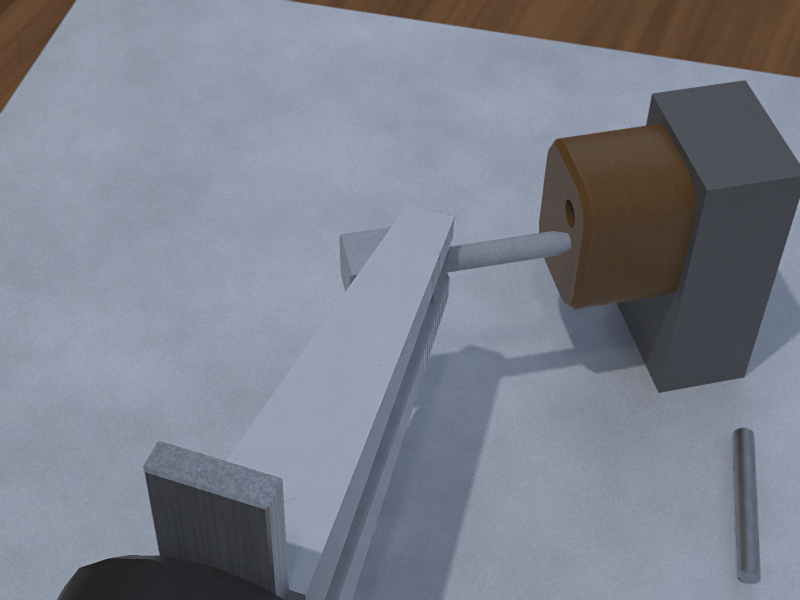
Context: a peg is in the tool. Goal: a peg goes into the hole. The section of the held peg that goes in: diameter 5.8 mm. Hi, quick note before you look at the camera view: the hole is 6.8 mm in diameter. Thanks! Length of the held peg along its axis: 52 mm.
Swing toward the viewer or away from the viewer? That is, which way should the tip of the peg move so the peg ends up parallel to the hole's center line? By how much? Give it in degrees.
Away, 1.4°
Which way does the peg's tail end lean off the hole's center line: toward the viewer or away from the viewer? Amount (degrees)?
Away, 1.4°
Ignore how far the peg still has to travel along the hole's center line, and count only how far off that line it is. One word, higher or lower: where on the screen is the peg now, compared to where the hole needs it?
lower
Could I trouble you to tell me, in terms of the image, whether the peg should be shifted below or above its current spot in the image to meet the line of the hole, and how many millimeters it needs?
Above, 6.3 mm
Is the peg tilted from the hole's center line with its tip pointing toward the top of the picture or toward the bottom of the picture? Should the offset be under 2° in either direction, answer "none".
none
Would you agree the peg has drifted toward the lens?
Yes
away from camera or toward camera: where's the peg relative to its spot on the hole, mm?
toward camera, 3.9 mm
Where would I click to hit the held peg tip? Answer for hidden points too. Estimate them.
[568, 241]
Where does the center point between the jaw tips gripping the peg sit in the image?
[430, 247]
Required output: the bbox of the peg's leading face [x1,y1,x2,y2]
[565, 233, 571, 249]
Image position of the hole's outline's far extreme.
[565, 214]
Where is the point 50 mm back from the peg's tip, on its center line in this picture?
[355, 273]
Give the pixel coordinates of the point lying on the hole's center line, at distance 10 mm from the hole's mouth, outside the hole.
[529, 220]
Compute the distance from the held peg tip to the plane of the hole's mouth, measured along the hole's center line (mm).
2.6 mm
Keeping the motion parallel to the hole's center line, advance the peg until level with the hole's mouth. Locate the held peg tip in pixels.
[579, 239]
